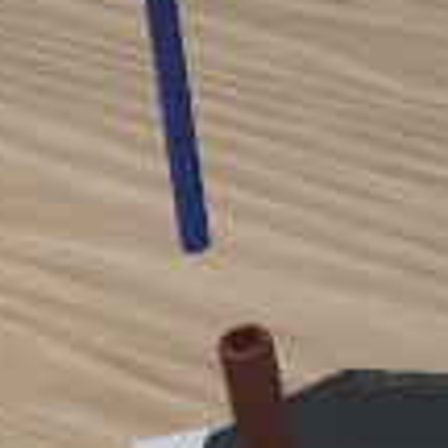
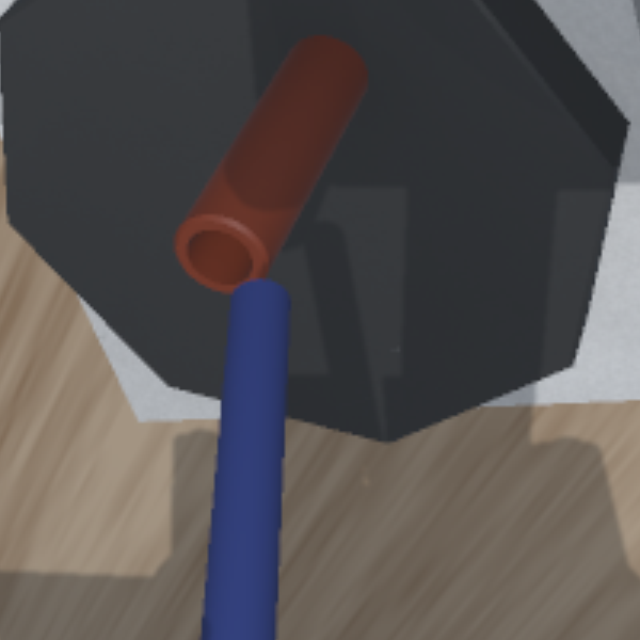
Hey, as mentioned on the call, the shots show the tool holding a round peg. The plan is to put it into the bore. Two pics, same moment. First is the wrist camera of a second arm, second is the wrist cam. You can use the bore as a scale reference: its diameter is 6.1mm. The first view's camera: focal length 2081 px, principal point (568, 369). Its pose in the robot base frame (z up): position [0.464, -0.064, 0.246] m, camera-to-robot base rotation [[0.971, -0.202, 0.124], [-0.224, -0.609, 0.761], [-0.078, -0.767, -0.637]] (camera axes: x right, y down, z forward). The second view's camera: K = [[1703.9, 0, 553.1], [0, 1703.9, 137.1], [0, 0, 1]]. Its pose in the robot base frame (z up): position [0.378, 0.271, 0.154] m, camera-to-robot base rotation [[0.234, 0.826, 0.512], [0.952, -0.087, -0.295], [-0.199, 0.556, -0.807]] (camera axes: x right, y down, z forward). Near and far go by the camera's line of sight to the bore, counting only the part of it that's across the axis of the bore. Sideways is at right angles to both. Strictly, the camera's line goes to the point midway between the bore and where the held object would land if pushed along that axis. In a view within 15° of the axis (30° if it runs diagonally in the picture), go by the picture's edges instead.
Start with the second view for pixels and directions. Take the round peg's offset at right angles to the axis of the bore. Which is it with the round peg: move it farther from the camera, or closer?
Move it farther from the camera, 9.8 mm.
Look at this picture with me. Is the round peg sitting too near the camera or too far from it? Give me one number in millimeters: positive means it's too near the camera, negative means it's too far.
+9.8 mm
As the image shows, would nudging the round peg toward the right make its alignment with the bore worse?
Yes
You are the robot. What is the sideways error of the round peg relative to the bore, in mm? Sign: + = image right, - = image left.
+4.5 mm
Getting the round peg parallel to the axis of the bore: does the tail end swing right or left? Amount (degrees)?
Left, 15°
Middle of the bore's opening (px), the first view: (243, 340)
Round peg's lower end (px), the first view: (196, 249)
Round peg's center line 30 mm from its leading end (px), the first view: (169, 62)
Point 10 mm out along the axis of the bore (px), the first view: (232, 289)
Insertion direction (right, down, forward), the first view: [0.08, 0.77, 0.64]
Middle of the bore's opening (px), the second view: (219, 257)
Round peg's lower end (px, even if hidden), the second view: (260, 296)
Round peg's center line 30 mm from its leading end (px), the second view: (241, 595)
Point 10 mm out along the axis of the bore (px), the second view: (176, 331)
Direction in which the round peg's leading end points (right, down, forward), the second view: [-0.10, -0.57, 0.82]
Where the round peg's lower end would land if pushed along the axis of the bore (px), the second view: (307, 209)
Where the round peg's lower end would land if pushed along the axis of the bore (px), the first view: (210, 308)
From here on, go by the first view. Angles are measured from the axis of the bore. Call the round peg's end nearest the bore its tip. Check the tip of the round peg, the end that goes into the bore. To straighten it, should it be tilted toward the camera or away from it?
Away from it
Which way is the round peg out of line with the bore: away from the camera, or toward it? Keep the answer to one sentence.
It is out of line away from the camera.
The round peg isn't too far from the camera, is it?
Yes, it is.
